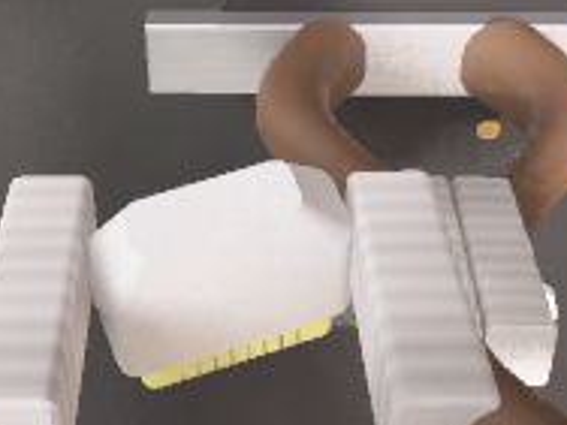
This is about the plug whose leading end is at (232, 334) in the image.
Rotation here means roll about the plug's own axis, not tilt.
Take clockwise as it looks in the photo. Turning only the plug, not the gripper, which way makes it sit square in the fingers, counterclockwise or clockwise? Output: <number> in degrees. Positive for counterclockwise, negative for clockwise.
-16
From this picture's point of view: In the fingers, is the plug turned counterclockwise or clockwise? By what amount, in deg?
16° counterclockwise
